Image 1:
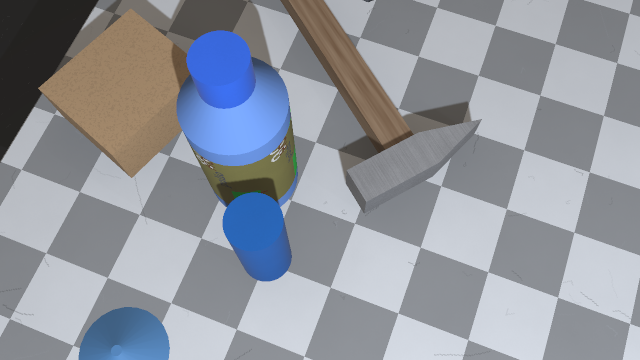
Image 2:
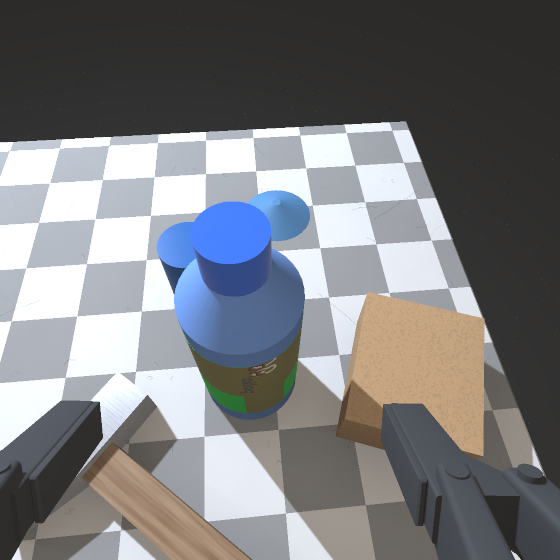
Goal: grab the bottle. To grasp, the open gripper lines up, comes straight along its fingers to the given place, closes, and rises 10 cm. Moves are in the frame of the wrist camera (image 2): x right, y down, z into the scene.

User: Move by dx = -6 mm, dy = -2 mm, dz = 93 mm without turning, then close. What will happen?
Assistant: It's held firmly, and lifts cleanly.
